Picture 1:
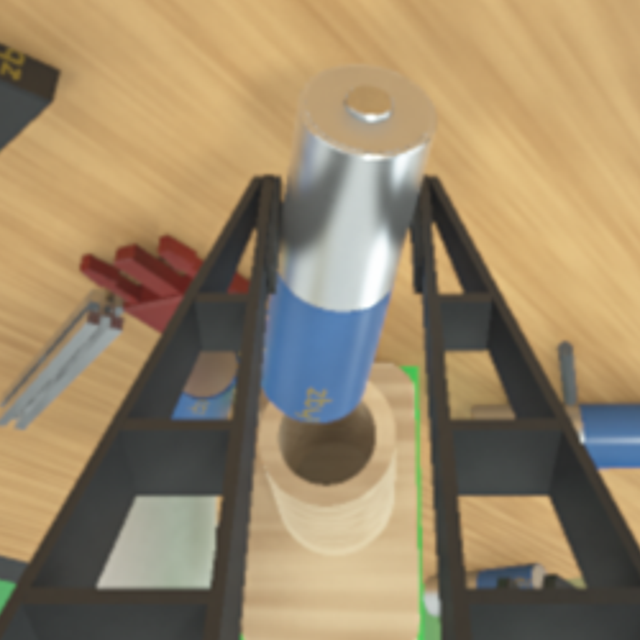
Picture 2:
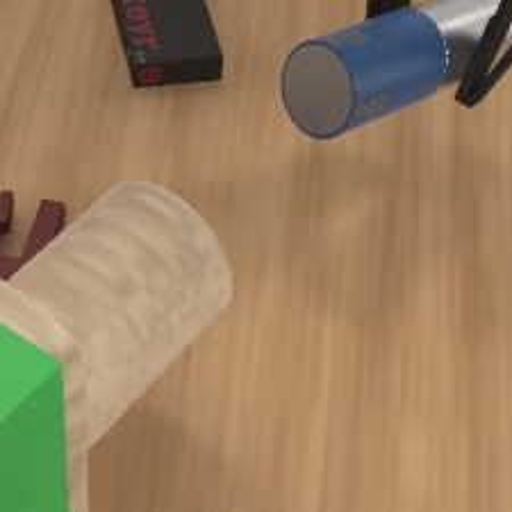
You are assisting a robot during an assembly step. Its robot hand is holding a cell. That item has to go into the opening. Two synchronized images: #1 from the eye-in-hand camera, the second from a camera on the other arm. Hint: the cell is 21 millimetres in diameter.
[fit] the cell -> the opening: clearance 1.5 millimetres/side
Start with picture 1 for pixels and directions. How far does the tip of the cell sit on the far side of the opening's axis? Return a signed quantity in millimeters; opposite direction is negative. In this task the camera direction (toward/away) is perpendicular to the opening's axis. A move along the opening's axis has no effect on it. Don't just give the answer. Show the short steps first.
Picture 1: leading end at (313, 375), opening at (327, 434)
Picture 2: leading end at (316, 90), opening at (165, 252)
Let g be the gap along the axis, d the offset away from picture 1's camera, and s the offset to the right in picture 1
s ≈ -1.0 mm
In picture 1 it looks 11.3 mm out along the axis: 0.3 g + 0.95 d + 0.01 s = 11.3
In picture 2 it looks 47.6 mm out along the axis: 0.82 g - 0.55 d + 0.17 s = 47.6
Solving: g = 54.7 mm, d = -5.4 mm
Final answer: -5.4
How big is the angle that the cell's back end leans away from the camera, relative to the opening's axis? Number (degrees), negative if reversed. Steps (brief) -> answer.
Leading end at (313, 375)
50 mm back along its center line: (349, 199)
If it were straight, that would be at (294, 256)
The difference has a component of 53.9 px away from the camera
At about 5.61 px/mm, that's 53.9 / 5.61 = 9.6 mm
Its back end leans asin(9.6 / 50) = 11° that way, so its leading end points towards the camera
Final answer: +11
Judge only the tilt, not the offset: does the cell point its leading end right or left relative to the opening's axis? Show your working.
Leading end at (313, 375)
50 mm back along its center line: (349, 199)
If it were straight, that would be at (294, 256)
The difference has a component of 65.0 px right
At about 6.36 px/mm, that's 65.0 / 6.36 = 10.2 mm
Its back end leans asin(10.2 / 50) = 12° that way, so its leading end points left
Final answer: left
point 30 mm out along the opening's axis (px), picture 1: (320, 391)
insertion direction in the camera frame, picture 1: [0.02, 0.59, 0.81]
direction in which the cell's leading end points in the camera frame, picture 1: [-0.15, 0.75, 0.65]
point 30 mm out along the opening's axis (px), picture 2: (249, 171)
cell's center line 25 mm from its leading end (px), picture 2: (384, 65)
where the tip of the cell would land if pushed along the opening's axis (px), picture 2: (167, 233)
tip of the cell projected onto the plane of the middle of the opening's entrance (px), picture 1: (326, 458)
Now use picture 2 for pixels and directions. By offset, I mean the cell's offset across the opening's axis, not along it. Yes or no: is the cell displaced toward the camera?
Yes
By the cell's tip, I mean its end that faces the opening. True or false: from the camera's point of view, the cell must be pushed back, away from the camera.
True
